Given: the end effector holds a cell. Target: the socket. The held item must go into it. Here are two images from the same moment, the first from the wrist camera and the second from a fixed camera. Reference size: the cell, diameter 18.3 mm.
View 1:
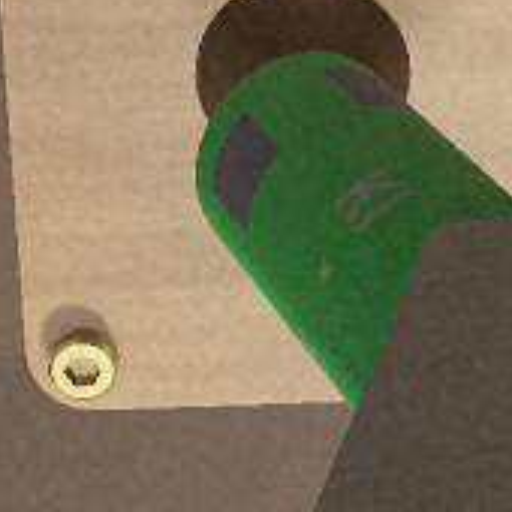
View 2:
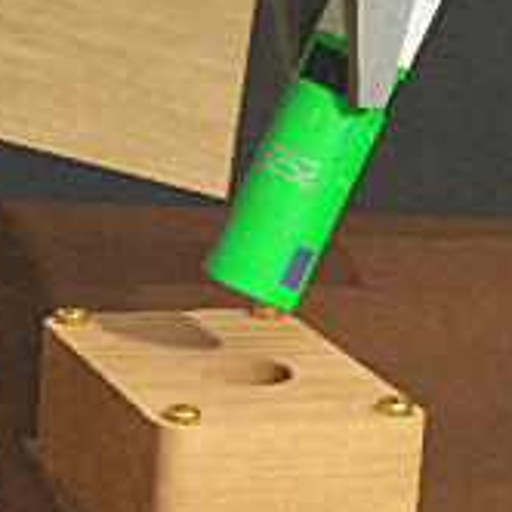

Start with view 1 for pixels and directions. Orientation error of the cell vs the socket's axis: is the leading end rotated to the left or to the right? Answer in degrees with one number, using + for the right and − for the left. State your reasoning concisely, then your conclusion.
Leading end at (297, 154)
20 mm back along its center line: (398, 261)
If it were straight, that would be at (289, 287)
The difference has a component of 107.5 px to the right
At about 13.46 px/mm, that's 107.5 / 13.46 = 8.0 mm
Its back end leans asin(8.0 / 20) = 24° that way, so its leading end points to the left
Answer: -24
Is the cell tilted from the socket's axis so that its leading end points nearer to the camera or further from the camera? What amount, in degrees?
further, 5°
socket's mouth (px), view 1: (302, 74)
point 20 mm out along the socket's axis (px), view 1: (295, 185)
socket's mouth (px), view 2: (240, 370)
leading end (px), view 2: (246, 292)
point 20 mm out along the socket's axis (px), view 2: (248, 265)
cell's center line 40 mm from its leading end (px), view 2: (340, 94)
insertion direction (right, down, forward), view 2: [-0.05, 0.96, 0.26]
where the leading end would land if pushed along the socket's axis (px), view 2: (240, 370)
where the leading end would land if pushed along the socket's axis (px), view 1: (302, 73)
